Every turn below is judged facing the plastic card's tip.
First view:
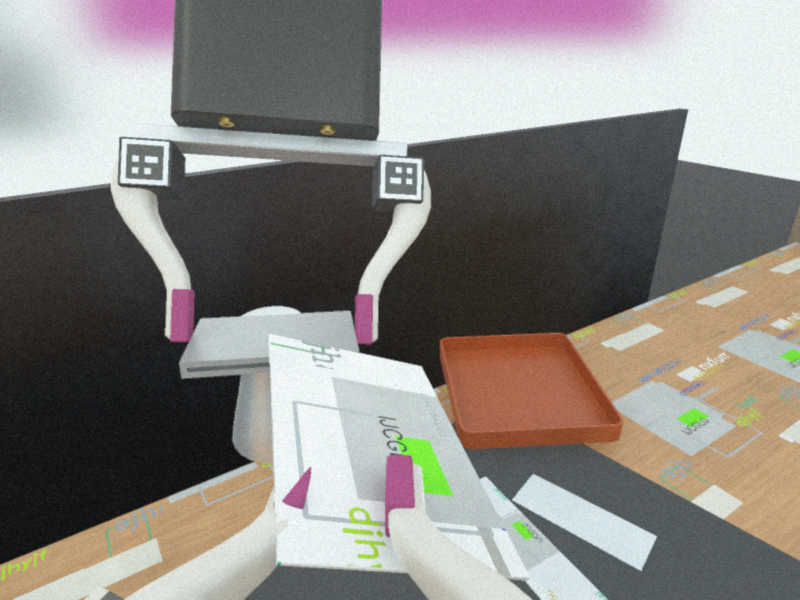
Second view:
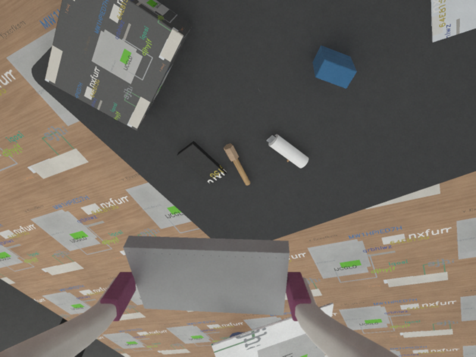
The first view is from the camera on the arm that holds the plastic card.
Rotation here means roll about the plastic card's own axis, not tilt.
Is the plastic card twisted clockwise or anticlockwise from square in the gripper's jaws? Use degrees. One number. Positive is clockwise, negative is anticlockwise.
-21.2

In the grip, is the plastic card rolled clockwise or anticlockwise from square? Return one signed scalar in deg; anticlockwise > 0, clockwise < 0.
+21.2
